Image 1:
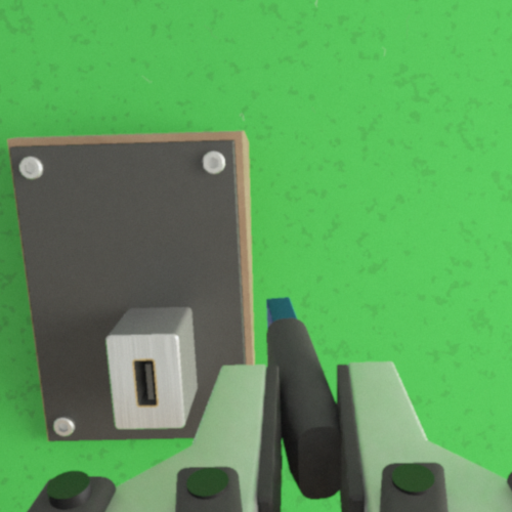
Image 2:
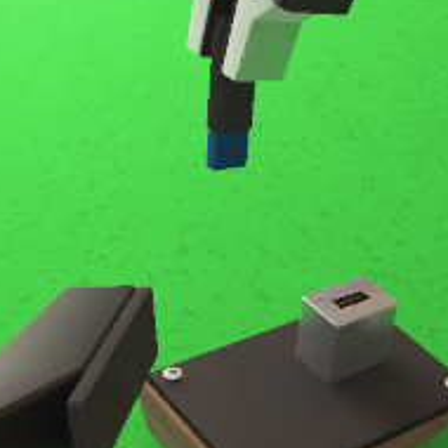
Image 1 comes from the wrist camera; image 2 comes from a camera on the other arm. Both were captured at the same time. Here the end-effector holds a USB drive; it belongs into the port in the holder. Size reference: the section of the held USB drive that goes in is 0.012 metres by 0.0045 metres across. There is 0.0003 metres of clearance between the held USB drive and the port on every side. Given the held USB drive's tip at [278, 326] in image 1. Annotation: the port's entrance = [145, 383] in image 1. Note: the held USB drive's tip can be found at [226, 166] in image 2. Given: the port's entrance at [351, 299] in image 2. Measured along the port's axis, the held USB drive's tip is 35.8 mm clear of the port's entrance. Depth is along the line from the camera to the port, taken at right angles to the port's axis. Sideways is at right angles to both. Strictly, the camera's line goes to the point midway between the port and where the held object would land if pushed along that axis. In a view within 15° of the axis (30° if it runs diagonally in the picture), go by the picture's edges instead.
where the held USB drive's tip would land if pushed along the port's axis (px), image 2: [217, 264]
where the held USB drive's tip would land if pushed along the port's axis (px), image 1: [283, 277]

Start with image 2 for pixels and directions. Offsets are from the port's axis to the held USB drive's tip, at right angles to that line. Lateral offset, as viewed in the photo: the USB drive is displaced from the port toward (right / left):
Left

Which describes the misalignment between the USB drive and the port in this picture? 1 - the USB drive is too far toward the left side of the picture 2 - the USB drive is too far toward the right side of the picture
1
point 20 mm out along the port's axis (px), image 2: [360, 246]

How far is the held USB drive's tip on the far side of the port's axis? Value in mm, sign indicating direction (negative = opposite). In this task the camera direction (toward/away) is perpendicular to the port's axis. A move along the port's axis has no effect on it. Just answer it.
+10.0

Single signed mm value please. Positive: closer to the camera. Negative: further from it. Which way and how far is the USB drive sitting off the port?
-10.0

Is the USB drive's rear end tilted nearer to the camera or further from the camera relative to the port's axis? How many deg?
10.0° further
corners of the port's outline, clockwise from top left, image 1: [133, 360], [153, 359], [157, 405], [137, 406]

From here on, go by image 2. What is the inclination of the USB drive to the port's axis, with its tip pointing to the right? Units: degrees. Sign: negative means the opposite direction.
+1.5
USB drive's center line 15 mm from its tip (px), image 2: [229, 118]
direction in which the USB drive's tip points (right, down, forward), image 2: [-0.13, 0.91, 0.39]
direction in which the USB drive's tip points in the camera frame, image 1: [-0.14, -0.35, 0.93]
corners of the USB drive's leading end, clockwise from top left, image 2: [205, 166], [238, 162], [246, 166], [213, 171]
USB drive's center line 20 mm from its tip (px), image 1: [293, 374]

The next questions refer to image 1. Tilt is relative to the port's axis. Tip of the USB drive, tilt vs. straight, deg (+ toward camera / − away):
1.8°
